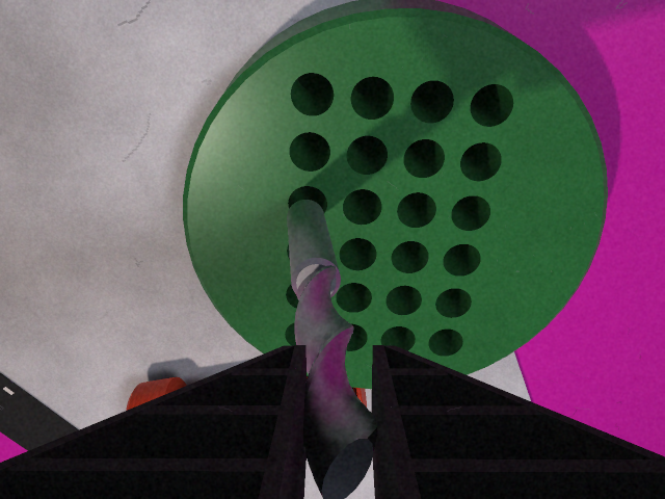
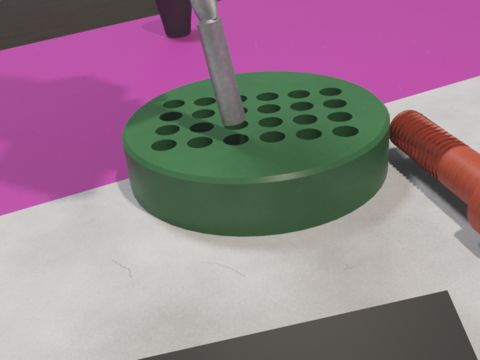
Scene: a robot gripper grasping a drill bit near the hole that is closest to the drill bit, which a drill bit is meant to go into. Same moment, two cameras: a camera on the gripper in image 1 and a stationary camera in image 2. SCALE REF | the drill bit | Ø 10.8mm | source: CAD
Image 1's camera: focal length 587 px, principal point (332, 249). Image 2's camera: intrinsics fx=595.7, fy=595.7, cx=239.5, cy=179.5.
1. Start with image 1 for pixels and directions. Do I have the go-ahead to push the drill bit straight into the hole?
No. Tilt the drill bit's tail end 5 degrees to the left and 9 degrees away from the viewer, pivoting on its leading end. Then guide it straight in.

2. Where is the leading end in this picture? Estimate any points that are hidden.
(305, 216)

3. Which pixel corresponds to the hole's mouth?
(307, 204)

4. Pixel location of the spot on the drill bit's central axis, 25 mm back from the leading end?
(310, 246)

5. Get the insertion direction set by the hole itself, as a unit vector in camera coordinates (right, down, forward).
[0.01, -0.49, 0.87]

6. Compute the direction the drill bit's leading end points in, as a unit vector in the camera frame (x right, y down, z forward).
[-0.09, -0.36, 0.93]

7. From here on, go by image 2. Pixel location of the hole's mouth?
(236, 139)

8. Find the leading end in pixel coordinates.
(234, 123)

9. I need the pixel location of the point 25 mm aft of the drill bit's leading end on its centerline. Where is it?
(221, 69)

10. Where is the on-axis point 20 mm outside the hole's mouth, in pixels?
(232, 98)

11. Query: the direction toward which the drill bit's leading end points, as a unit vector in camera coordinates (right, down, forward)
[0.23, 0.89, 0.39]

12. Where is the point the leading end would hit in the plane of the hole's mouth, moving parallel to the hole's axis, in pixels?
(236, 139)

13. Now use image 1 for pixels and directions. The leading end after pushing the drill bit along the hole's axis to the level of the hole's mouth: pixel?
(306, 204)
